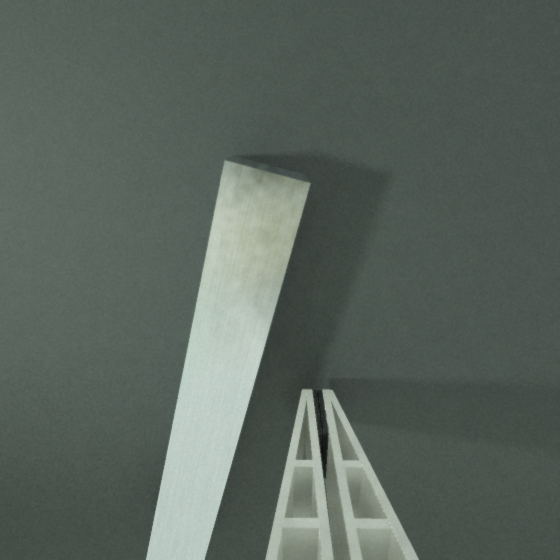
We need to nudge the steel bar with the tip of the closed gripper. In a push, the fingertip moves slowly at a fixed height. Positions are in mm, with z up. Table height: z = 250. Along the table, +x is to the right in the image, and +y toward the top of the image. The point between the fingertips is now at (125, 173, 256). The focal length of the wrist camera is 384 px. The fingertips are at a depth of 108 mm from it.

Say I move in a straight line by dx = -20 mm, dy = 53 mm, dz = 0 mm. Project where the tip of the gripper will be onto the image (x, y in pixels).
(238, 228)

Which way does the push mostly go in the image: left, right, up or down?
up

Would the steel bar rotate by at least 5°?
Yes

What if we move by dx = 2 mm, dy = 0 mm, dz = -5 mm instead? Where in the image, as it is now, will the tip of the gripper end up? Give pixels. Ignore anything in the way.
(322, 399)
